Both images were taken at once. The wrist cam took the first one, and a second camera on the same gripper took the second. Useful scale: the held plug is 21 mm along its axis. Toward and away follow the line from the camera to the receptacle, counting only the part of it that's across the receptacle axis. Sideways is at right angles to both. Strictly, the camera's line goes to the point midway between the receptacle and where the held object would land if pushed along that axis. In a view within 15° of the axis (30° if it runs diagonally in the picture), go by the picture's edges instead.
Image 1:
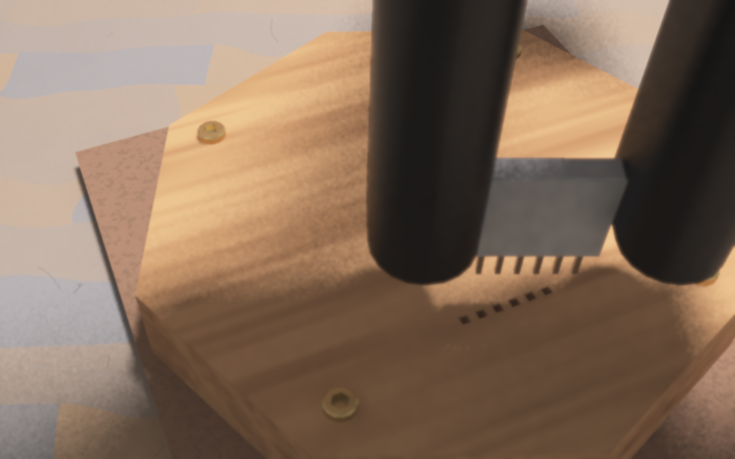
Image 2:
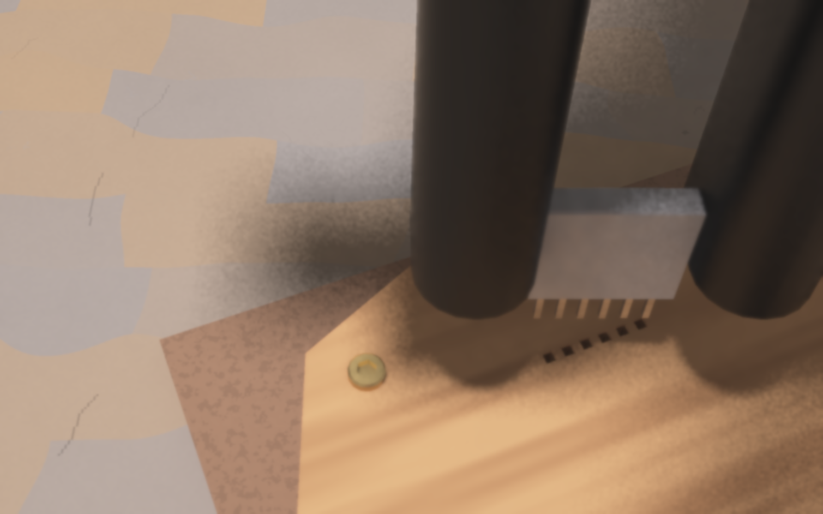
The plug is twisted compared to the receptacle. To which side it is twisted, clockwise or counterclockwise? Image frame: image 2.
Clockwise
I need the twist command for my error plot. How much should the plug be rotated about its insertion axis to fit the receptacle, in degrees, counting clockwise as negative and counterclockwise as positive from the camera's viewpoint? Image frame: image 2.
22.2°
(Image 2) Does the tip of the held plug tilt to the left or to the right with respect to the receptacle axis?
Right
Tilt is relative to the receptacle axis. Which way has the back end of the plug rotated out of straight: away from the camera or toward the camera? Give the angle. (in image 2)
Away from the camera, 4.0°
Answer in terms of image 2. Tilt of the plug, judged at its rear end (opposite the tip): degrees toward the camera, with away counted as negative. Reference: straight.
-4.0°
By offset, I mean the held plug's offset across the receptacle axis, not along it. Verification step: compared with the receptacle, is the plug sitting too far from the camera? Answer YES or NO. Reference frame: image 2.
NO
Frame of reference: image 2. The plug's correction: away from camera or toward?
Away from the camera.
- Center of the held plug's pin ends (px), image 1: x=526, y=271
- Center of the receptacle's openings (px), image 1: x=506, y=304
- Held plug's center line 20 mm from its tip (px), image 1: x=553, y=172
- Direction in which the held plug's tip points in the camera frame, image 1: [-0.02, 0.60, 0.80]
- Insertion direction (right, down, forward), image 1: [0.01, 0.67, 0.74]
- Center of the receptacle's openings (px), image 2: x=595, y=340
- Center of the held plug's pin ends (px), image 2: x=590, y=315
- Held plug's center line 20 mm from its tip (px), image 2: x=622, y=204
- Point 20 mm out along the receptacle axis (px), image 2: x=633, y=252
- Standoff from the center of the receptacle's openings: 6.7 mm
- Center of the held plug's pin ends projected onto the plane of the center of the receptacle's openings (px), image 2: x=579, y=341
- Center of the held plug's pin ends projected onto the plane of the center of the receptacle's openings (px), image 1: x=520, y=303
